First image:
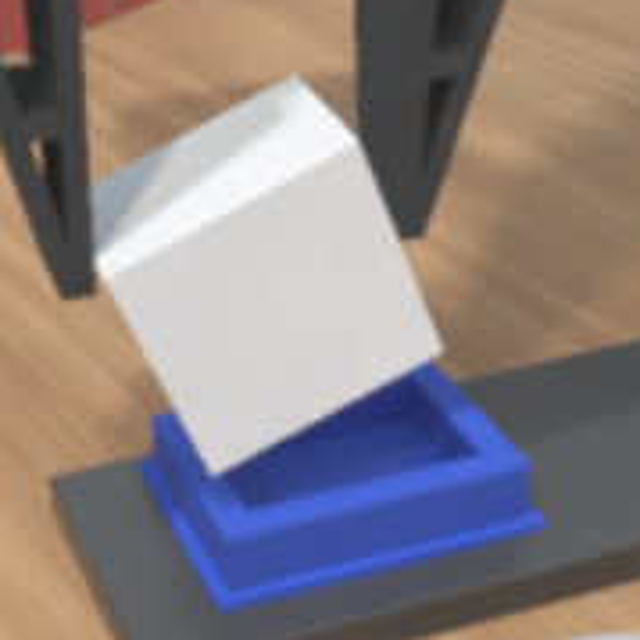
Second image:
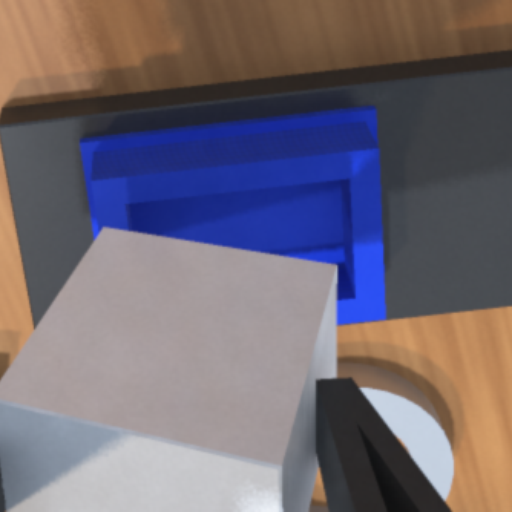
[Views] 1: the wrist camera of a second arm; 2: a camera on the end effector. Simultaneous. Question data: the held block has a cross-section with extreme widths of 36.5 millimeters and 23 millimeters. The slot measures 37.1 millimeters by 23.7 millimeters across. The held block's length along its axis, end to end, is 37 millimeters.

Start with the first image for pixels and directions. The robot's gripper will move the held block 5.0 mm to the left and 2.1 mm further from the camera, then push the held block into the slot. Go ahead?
No. That move goes the wrong way. Swing the held block's rear end 20° to the right and 9° further from the camera, pivoting on its leading end. Roll it 3° anticlockwise, as seen from its rear end. Shift the held block 5.0 mm to the right and 2.1 mm further from the camera. Then slide it straight in.

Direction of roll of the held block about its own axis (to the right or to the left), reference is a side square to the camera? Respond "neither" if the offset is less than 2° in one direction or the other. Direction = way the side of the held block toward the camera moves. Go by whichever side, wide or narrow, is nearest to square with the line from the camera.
right
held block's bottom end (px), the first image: x=300, y=372
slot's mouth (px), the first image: x=334, y=439
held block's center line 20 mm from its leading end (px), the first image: x=250, y=269
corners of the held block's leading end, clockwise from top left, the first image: x=168, y=391, x=380, y=276, x=443, y=352, x=213, y=477
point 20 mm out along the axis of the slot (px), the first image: x=335, y=325
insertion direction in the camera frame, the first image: [0.05, 0.85, 0.52]
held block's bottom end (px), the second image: x=218, y=306
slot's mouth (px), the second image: x=243, y=252
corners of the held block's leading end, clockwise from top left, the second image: x=104, y=225, x=337, y=263, x=336, y=390, x=114, y=344
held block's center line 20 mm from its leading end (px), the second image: x=178, y=401
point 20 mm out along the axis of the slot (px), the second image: x=259, y=332
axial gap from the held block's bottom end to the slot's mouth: 13.2 mm
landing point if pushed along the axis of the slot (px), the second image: x=211, y=255
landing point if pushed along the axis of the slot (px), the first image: x=300, y=447
